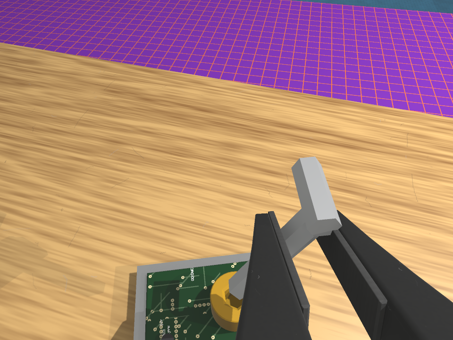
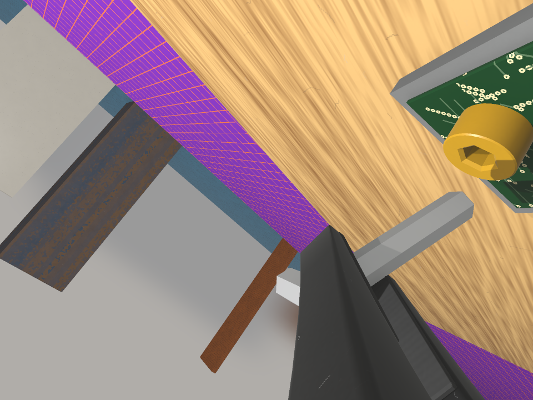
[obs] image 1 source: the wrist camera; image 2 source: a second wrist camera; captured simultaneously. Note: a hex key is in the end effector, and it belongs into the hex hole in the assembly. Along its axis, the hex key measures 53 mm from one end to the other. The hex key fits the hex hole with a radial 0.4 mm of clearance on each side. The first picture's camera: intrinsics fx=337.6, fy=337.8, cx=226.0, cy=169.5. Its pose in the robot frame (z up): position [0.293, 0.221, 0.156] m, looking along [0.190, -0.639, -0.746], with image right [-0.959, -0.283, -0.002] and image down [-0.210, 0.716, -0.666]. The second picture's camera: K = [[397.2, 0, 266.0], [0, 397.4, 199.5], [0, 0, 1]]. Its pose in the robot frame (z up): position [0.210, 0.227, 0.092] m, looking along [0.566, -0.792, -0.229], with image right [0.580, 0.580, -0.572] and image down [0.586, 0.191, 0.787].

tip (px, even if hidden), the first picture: (237, 288)
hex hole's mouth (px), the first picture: (235, 295)
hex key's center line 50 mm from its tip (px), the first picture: (323, 210)
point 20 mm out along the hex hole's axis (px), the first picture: (236, 273)
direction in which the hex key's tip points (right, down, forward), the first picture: [-0.42, 0.63, 0.65]
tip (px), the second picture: (461, 203)
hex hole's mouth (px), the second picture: (477, 158)
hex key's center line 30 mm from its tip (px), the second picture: (378, 258)
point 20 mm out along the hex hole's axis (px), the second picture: (445, 213)
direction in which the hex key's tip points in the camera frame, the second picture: [0.84, -0.45, 0.31]
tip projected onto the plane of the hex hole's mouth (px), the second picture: (489, 156)
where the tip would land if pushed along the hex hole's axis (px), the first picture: (237, 305)

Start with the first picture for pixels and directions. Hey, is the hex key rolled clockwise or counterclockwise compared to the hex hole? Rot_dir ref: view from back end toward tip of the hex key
clockwise

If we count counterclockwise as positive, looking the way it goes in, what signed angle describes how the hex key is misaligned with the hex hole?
-4°

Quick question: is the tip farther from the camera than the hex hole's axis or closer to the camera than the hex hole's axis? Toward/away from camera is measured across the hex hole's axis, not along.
closer

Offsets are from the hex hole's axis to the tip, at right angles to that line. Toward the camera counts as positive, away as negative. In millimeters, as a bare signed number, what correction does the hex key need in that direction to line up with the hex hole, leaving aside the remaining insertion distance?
-4.0

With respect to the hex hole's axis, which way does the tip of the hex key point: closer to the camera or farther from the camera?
closer

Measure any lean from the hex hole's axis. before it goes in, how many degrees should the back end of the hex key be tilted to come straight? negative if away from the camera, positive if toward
+4°

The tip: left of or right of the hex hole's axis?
right

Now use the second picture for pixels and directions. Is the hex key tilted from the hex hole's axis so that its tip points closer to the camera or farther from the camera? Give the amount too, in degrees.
farther, 16 deg

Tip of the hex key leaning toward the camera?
No
